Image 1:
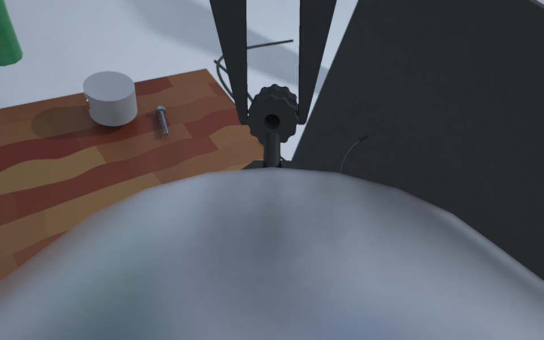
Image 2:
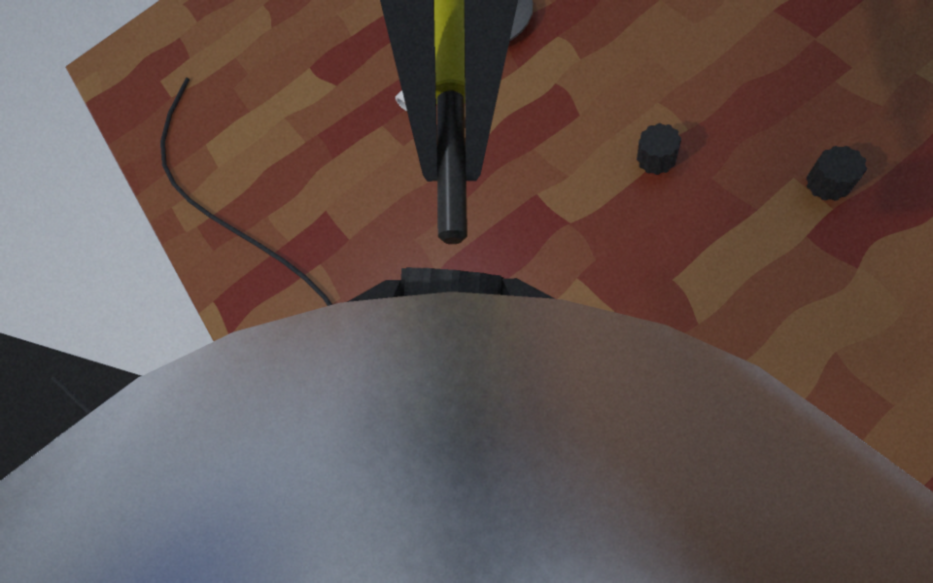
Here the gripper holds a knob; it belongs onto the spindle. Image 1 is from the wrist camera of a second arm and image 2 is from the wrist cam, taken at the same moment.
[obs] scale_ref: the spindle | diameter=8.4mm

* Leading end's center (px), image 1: (272, 121)
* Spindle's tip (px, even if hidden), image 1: (271, 136)
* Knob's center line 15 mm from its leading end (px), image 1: (274, 111)
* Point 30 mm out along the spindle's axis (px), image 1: (271, 102)
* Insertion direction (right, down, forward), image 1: [0.00, 0.72, -0.70]
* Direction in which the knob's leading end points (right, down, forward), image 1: [-0.10, 0.51, -0.86]
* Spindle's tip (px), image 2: (452, 241)
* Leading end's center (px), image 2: (453, 272)
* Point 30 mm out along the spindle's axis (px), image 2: (454, 347)
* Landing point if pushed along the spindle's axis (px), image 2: (452, 238)
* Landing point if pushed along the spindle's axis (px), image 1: (272, 134)
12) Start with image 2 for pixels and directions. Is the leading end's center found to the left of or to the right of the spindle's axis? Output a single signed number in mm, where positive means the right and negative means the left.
0.0
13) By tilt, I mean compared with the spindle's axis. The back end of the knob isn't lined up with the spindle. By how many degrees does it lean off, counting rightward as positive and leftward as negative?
-6°
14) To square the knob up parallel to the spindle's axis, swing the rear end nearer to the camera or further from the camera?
Nearer
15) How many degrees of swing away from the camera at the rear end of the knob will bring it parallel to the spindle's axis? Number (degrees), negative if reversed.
-15
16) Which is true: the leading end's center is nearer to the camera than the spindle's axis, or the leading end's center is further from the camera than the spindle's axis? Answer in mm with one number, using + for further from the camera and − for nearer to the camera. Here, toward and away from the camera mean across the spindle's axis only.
-1.9
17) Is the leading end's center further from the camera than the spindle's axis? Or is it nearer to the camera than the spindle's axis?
Nearer
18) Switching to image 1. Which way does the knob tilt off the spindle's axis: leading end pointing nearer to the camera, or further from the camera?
Nearer
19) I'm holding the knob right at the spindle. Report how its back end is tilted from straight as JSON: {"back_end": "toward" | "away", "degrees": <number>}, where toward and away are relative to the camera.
{"back_end": "away", "degrees": 15}
